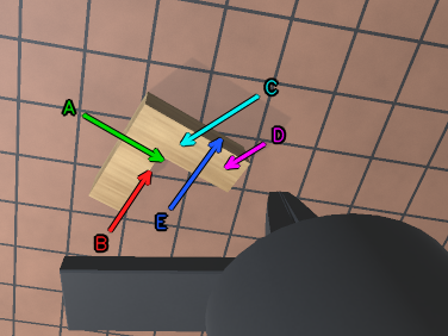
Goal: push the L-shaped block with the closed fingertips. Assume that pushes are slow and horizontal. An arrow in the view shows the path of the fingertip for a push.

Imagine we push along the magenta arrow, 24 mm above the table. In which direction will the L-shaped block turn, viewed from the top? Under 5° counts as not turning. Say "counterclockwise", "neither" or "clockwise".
clockwise

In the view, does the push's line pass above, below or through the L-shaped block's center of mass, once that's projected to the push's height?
Below it

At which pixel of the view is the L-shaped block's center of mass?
[162, 151]

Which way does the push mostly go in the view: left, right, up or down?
left
